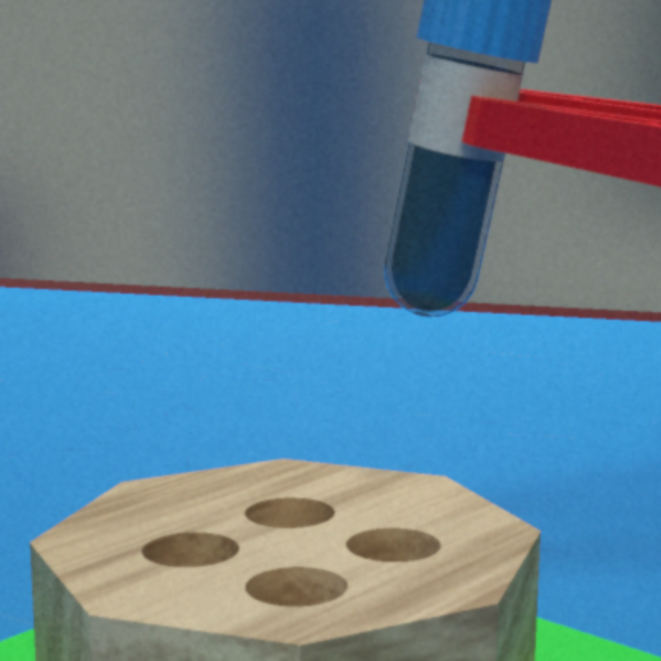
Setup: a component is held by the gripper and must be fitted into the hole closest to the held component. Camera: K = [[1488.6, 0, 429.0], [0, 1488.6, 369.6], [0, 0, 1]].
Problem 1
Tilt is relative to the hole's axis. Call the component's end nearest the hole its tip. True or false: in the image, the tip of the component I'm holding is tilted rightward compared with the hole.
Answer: False
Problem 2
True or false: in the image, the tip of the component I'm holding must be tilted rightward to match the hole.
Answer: True
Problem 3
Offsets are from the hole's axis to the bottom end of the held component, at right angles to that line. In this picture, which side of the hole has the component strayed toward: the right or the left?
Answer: It has strayed toward the right.
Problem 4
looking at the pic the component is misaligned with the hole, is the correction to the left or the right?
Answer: to the left
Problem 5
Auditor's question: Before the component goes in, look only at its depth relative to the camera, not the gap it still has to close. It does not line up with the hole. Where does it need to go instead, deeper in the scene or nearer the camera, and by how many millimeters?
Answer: Nearer the camera, 1.7 mm
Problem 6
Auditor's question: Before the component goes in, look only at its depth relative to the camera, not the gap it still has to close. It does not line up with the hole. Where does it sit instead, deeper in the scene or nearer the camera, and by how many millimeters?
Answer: Deeper in the scene, 1.7 mm
